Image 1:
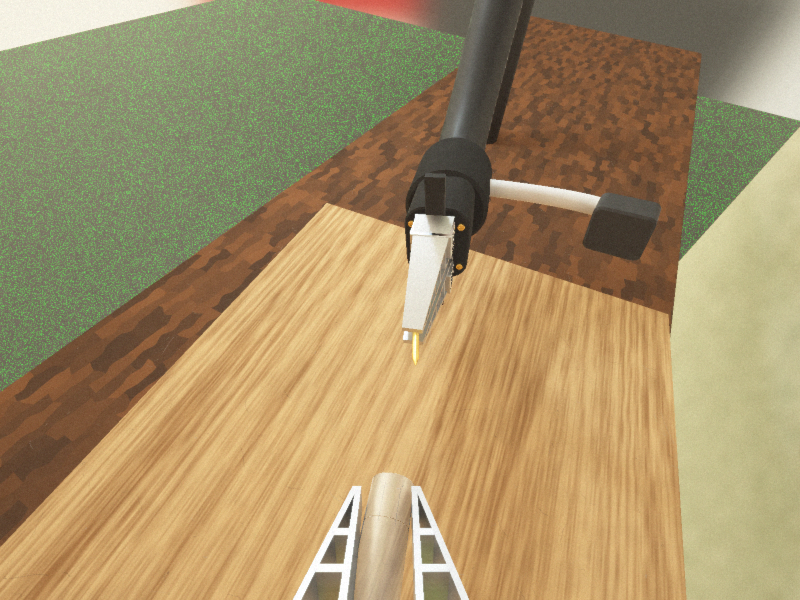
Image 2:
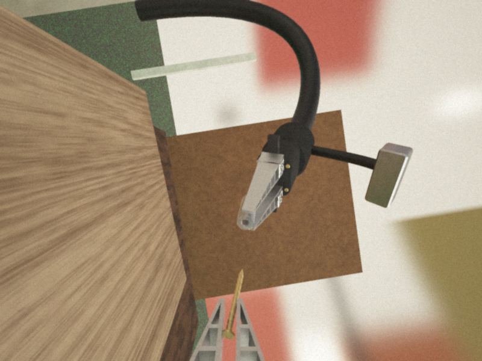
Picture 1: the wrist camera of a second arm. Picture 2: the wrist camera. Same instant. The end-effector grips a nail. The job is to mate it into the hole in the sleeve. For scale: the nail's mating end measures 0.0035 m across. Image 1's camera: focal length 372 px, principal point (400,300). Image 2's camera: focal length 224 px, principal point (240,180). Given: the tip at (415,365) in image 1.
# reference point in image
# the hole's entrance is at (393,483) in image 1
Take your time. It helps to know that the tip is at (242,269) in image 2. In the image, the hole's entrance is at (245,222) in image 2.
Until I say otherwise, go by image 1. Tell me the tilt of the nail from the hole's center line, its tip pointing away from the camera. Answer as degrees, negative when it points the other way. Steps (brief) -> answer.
Tip at (415,365)
20 mm back along its center line: (415,339)
If it were straight, that would be at (420,337)
The difference has a component of 2.1 px away from the camera
At about 1.34 px/mm, that's 2.1 / 1.34 = 1.6 mm
Its rear end leans asin(1.6 / 20) = 5° that way, so its tip points toward the camera
Answer: -5

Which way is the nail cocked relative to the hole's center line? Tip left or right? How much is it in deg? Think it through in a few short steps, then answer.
Tip at (415,365)
20 mm back along its center line: (415,339)
If it were straight, that would be at (420,337)
The difference has a component of 4.0 px left
At about 1.86 px/mm, that's 4.0 / 1.86 = 2.2 mm
Its rear end leans asin(2.2 / 20) = 6° that way, so its tip points right
Answer: right, 6 deg

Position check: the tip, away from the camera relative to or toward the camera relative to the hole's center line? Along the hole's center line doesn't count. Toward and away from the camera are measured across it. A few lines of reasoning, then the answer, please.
Image 1: tip at (415,365), hole at (393,483)
Image 2: tip at (242,269), hole at (245,222)
Let g be the gap along the axis, d the offset away from image 1's camera, and s the offset to the right in image 1
s ≈ 0.8 mm
In image 1 it looks 53.5 mm out along the axis: 0.9 g - 0.43 d = 53.5
In image 2 it looks 4.3 mm across the axis (right is positive): -0.96 d - 0.28 s = 4.3
Solving: g = 57.2 mm, d = -4.7 mm
Answer: toward

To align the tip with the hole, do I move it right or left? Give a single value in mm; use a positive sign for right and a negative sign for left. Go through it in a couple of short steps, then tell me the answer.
Tip at (415,365), hole at (393,483)
Gap along the axis ≈ 57.0 mm
Pushed straight in, it lands at (396,477)
Its miss has a component of 2.2 px right
Scale that way ≈ 2.63 px/mm
Offset = 2.2 / 2.63 = 0.8 mm
Answer: -0.8
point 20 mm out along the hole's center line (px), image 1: (401,436)
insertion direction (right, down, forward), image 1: [-0.16, 0.61, -0.78]
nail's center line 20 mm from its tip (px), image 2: (236,296)
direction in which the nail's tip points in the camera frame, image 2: [0.19, -0.51, 0.84]
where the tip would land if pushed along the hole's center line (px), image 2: (250,221)

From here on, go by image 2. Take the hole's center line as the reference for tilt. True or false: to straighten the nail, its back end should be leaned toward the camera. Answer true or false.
true

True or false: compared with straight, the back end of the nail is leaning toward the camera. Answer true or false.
false

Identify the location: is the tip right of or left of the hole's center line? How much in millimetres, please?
right, 4.3 mm

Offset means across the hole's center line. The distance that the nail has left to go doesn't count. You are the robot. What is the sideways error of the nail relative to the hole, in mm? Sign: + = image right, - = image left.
+4.3 mm
